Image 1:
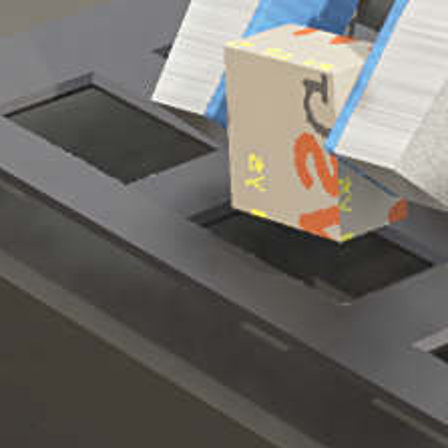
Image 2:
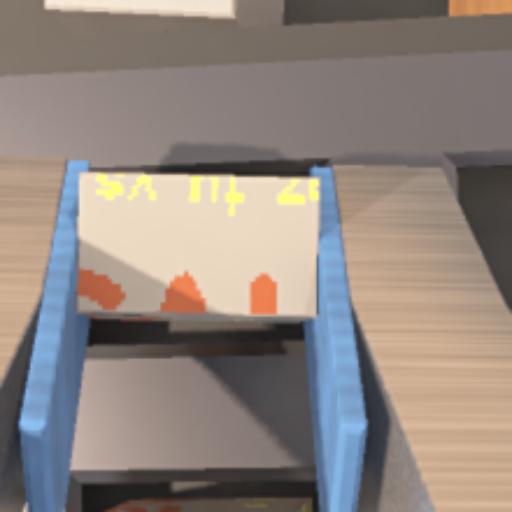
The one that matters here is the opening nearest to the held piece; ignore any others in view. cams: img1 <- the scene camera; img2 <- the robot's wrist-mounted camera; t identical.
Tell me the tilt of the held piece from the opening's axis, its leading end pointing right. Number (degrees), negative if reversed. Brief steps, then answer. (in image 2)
Leading end at (198, 262)
20 mm back along its center line: (199, 246)
If it were straight, that would be at (148, 244)
The difference has a component of 49.5 px right
At about 12.44 px/mm, that's 49.5 / 12.44 = 4.0 mm
Its rear end leans asin(4.0 / 20) = 12° that way, so its leading end points left
Answer: -12
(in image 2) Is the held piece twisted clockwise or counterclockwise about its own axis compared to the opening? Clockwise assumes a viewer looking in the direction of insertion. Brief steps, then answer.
Across its leading end, its midline runs from (98, 260) to (298, 264)
Matched to the opening, that would run from (98, 264) to (297, 260)
So it's rolled about 2° clockwise
Answer: clockwise
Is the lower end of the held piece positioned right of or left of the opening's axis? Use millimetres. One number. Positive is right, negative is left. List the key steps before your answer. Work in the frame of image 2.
Leading end at (198, 262), opening at (197, 259)
Gap along the axis ≈ 3.1 mm
Pushed straight in, it lands at (205, 265)
Its miss has a component of 7.8 px right
Scale that way ≈ 10.16 px/mm
Offset = 7.8 / 10.16 = 0.8 mm
Answer: 0.8
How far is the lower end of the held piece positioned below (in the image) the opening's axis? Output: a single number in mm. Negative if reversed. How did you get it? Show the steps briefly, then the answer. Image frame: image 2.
Leading end at (198, 262), opening at (197, 259)
Gap along the axis ≈ 3.1 mm
Pushed straight in, it lands at (205, 265)
Its miss has a component of 5.6 px down in the image
Scale that way ≈ 10.3 px/mm
Offset = 5.6 / 10.3 = 0.5 mm
Answer: 0.5
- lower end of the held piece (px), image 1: (318, 213)
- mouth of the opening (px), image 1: (317, 238)
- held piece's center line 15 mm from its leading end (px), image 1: (313, 97)
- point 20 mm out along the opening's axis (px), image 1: (333, 93)
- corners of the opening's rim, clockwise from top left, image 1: (200, 219), (292, 182), (437, 258), (343, 298)
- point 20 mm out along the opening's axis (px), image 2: (148, 241)
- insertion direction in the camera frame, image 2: [0.12, 0.09, 0.99]
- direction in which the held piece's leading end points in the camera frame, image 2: [-0.08, 0.09, 0.99]
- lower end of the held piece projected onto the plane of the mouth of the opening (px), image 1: (315, 235)
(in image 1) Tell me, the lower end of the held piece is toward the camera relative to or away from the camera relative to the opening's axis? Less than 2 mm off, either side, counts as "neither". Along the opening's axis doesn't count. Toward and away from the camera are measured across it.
neither
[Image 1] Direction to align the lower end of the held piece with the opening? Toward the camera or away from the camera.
toward
